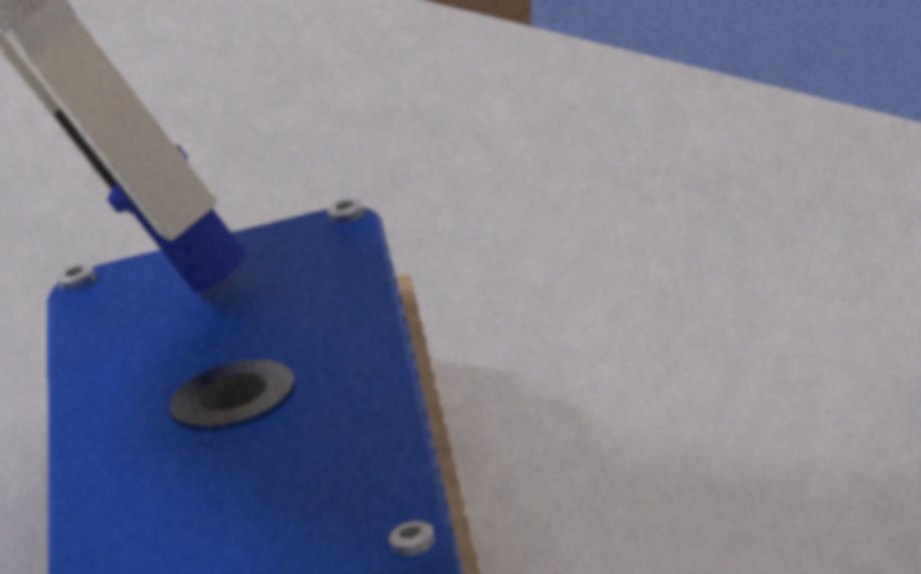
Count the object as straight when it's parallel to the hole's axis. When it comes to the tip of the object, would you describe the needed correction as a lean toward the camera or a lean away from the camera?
Away
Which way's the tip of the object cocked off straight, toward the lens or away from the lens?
Toward
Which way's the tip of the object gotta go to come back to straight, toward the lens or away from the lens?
Away
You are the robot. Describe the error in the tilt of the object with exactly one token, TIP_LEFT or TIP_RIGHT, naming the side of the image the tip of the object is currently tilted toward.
TIP_RIGHT
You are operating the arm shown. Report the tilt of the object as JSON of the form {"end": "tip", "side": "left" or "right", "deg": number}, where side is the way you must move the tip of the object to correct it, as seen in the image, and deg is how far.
{"end": "tip", "side": "left", "deg": 21}
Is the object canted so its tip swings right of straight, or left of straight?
Right
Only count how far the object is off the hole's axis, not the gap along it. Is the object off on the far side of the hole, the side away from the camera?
Yes
